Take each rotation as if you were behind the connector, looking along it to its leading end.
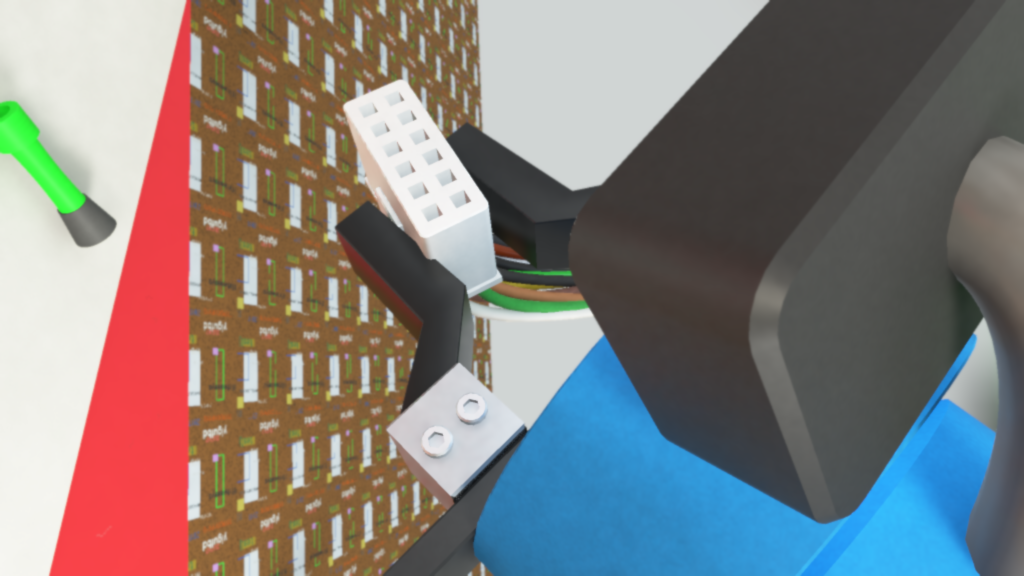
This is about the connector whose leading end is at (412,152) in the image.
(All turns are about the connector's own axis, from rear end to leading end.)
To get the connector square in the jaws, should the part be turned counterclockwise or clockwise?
clockwise
